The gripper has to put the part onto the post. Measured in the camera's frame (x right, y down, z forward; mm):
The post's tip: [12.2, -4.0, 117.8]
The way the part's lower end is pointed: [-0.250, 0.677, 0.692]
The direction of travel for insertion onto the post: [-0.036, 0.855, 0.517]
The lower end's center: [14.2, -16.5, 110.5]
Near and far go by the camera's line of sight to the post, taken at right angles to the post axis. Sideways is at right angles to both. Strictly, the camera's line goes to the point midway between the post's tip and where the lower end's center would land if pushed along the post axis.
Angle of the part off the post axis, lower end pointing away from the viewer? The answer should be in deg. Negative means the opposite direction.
12
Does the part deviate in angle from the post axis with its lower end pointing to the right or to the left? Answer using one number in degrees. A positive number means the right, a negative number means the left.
-14
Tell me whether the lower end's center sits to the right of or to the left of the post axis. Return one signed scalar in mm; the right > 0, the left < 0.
1
